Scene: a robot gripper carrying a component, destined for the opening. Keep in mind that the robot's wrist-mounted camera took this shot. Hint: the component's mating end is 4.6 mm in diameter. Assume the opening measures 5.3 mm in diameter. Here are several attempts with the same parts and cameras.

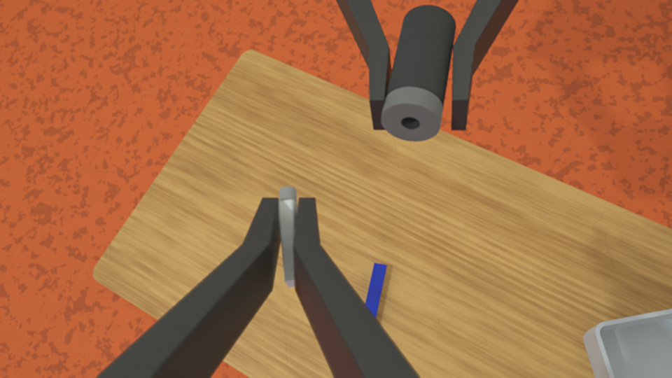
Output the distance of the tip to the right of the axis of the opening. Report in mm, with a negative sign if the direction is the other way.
-28.1
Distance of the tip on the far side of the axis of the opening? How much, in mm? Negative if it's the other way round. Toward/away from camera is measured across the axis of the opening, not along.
5.0
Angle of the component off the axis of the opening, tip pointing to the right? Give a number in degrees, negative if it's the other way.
-17
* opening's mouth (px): [410, 123]

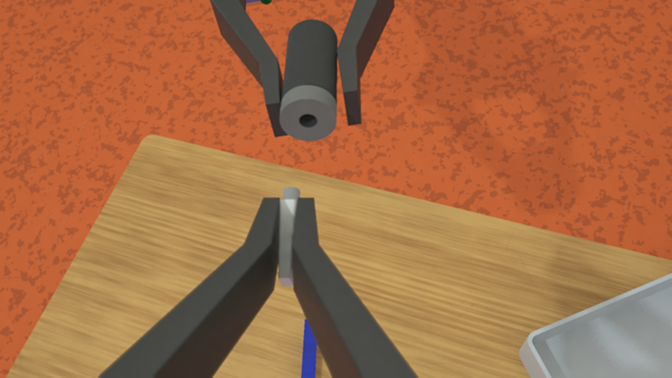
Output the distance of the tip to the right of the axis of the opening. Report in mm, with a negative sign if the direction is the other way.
-3.3
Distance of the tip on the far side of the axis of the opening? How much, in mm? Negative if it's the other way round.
1.4
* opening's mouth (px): [308, 120]

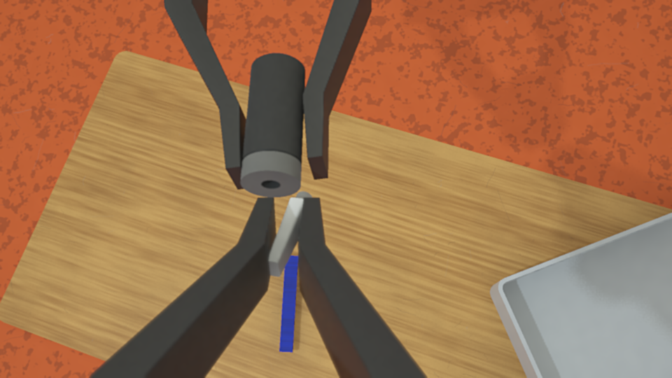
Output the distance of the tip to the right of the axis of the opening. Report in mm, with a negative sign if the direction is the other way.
9.5
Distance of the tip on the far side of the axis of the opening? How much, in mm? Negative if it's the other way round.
-4.8
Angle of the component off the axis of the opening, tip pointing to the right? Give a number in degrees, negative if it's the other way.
16
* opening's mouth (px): [270, 184]

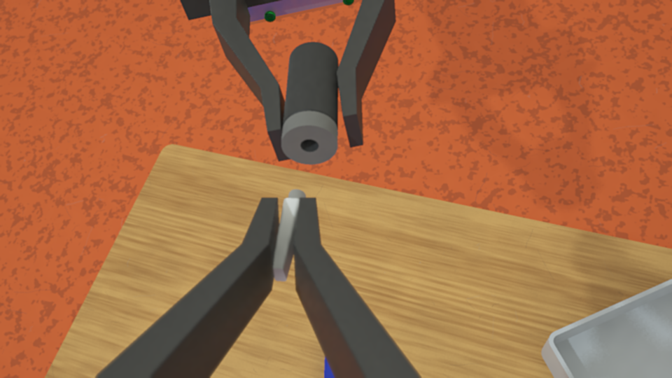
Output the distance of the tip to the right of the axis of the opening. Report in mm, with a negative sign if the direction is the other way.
-2.6
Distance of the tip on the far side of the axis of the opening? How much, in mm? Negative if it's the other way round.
-3.9
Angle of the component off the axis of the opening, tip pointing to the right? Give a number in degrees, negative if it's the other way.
7
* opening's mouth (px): [309, 145]

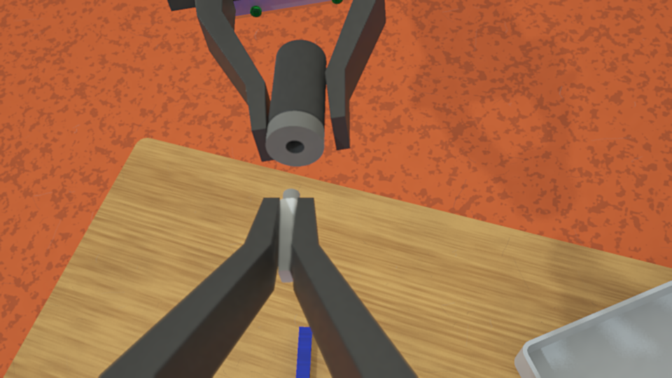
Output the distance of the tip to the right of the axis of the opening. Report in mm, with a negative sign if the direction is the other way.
0.0
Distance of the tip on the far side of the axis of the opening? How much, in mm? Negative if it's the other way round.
0.0
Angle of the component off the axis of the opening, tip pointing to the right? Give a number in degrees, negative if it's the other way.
0
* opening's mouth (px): [295, 147]
